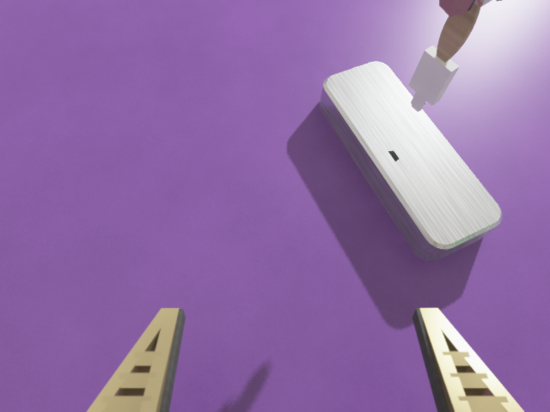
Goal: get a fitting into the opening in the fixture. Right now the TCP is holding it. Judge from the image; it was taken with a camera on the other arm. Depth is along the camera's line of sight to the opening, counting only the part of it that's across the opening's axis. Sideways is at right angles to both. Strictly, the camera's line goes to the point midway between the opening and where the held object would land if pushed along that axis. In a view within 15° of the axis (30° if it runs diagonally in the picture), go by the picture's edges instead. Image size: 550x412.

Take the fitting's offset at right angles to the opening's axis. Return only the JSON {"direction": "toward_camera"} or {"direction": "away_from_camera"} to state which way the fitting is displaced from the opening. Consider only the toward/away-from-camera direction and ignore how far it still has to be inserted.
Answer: {"direction": "away_from_camera"}

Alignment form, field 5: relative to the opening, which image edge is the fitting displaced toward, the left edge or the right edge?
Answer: Left edge

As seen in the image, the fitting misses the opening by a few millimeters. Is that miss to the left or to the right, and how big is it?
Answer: To the left, 1.0 mm

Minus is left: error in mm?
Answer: -1.0 mm

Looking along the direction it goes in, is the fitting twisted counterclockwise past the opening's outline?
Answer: Yes.

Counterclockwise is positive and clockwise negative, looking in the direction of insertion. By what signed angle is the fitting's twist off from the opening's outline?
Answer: +12.5°
